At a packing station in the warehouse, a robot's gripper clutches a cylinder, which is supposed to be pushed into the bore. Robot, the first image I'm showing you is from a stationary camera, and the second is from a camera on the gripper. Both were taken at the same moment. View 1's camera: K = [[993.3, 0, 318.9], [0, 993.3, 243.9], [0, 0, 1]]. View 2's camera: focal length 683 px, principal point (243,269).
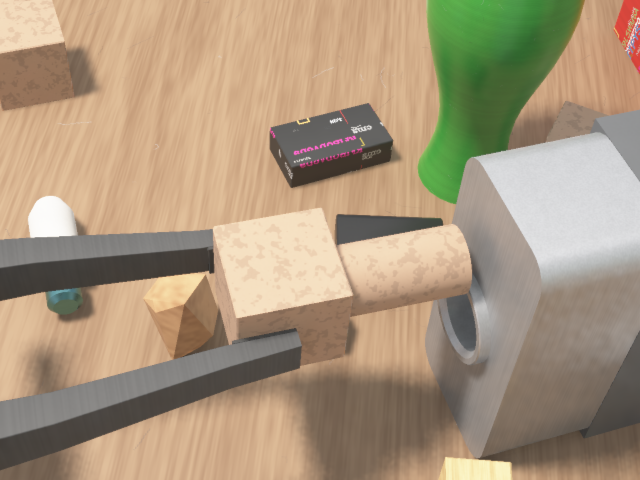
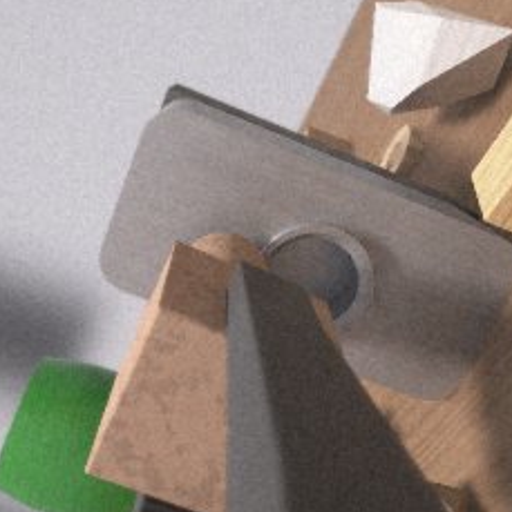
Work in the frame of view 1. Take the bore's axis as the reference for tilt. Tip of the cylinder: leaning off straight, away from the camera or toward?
Toward

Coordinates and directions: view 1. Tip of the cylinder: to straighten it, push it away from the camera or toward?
Away

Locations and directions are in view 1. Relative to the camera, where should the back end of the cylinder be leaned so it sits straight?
Toward the camera

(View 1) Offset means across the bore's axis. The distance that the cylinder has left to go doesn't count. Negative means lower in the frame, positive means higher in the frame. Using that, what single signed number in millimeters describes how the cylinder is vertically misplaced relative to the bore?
+18 mm

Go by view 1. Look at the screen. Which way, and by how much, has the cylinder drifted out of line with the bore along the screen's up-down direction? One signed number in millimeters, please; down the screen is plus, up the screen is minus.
-18 mm

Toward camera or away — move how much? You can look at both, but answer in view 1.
18 mm away from the camera.

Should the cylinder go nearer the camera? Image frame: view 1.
No

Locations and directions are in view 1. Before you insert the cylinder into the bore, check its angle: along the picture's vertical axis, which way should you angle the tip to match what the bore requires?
Up

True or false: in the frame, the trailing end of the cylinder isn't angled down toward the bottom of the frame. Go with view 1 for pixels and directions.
True

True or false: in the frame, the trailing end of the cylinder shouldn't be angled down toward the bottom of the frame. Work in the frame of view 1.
False
